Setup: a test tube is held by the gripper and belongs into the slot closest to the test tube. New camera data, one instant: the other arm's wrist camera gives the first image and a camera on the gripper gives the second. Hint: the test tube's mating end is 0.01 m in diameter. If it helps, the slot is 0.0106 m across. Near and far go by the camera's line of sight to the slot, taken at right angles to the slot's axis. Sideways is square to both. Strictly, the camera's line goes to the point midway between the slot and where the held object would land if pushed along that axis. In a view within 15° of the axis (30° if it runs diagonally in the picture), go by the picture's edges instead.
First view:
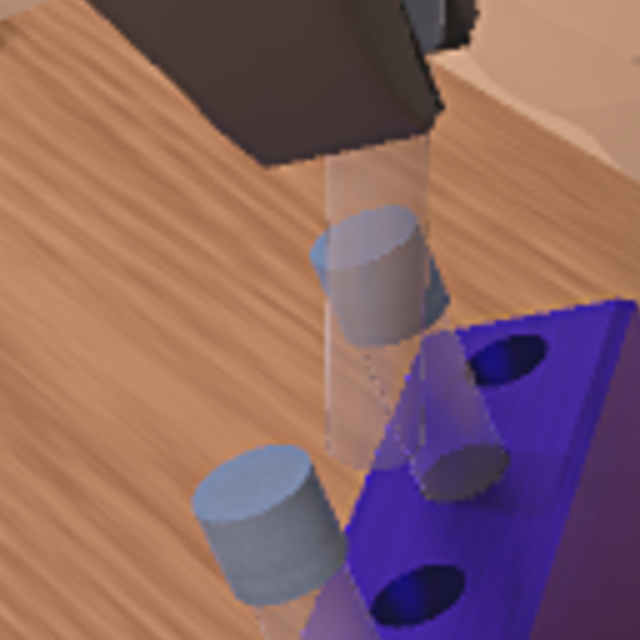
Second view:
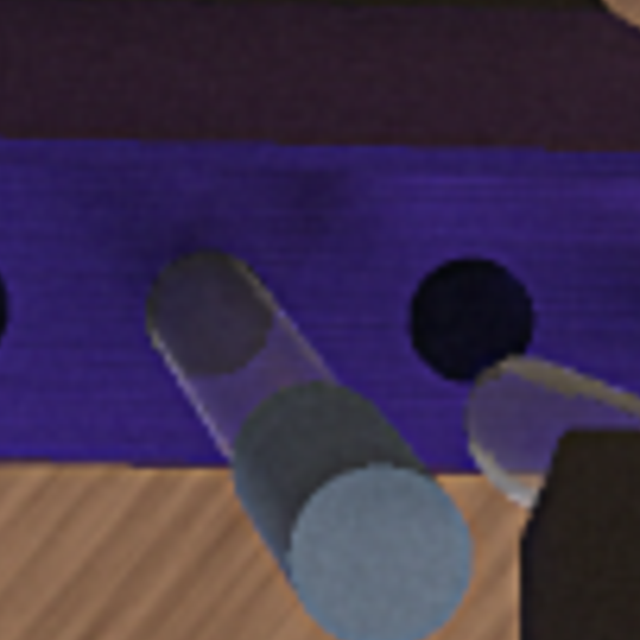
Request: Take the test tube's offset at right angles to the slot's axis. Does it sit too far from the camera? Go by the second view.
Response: No.
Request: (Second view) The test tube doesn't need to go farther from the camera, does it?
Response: Yes, it does.
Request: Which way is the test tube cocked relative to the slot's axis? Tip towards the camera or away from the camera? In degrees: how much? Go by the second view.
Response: 20° away
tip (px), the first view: (373, 449)
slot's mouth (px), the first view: (418, 595)
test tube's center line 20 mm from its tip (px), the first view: (376, 274)
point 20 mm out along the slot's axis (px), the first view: (350, 443)
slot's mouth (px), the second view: (470, 320)
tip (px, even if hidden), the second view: (533, 431)
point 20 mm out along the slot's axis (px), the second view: (613, 463)
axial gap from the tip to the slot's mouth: 16.4 mm
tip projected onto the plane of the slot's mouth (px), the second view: (425, 317)
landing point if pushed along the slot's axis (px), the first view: (428, 573)
